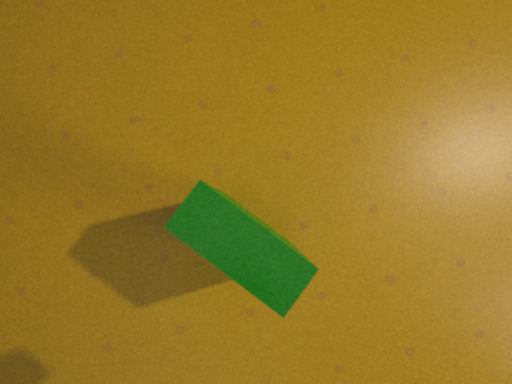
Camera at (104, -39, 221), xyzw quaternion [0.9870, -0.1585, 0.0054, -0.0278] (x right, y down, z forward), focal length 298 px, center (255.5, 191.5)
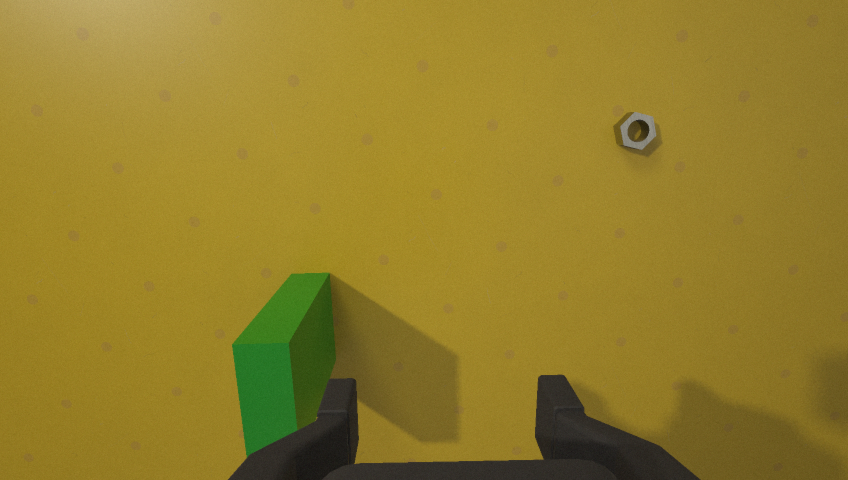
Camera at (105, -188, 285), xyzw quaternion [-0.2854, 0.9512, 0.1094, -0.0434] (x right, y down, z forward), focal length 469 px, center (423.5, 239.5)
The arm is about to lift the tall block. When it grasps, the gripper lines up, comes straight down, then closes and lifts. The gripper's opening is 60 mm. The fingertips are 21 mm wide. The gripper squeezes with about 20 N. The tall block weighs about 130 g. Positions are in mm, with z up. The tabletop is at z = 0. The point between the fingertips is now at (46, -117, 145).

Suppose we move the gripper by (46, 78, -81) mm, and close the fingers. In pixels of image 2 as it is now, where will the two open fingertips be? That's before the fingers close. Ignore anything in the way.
(221, 388) and (337, 386)

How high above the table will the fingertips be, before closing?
64 mm

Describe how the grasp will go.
It's held firmly, and lifts cleanly.

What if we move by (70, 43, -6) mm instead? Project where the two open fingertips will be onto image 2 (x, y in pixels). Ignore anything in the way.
(120, 395) and (295, 392)

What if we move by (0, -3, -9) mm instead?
(364, 390) and (533, 387)

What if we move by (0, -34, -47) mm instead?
(414, 283) and (556, 281)

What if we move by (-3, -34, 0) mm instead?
(419, 337) and (604, 334)

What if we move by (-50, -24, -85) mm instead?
(483, 325) and (598, 323)

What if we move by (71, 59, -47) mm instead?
(159, 368) and (298, 366)
